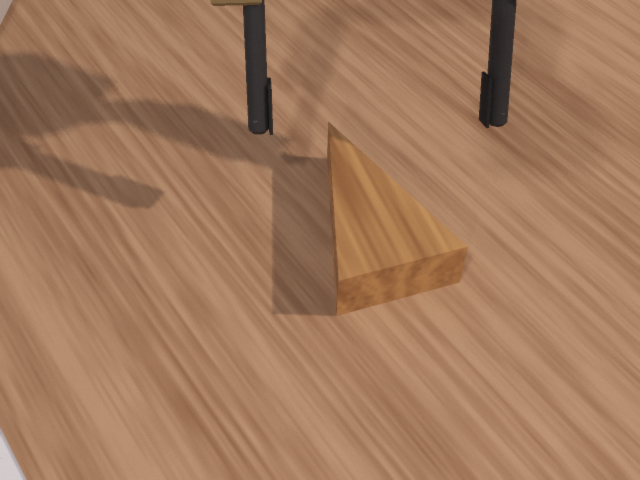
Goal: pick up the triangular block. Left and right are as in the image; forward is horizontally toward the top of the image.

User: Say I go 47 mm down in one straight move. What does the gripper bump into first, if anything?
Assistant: The table
